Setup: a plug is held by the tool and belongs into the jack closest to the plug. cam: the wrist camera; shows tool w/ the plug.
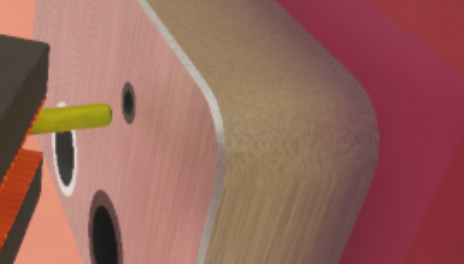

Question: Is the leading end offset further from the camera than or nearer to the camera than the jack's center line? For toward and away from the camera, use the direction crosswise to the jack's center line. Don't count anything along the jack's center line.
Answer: nearer
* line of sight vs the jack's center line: 71 degrees
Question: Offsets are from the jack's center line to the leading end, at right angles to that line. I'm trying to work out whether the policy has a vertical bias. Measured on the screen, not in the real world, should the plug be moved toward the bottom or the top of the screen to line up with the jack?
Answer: Top
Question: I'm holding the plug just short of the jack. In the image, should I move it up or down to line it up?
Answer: up
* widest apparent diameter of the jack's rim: 26 px
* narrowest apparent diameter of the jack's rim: 8 px
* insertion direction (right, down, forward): [0.90, -0.06, 0.43]
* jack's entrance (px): (128, 103)
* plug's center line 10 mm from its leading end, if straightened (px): (48, 116)
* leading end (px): (109, 114)
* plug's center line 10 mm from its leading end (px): (49, 120)
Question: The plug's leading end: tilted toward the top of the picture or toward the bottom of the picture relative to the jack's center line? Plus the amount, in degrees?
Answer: up, 3 degrees
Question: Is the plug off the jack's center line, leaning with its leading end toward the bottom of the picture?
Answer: no
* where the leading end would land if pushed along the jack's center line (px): (134, 112)
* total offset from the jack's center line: 3.3 mm
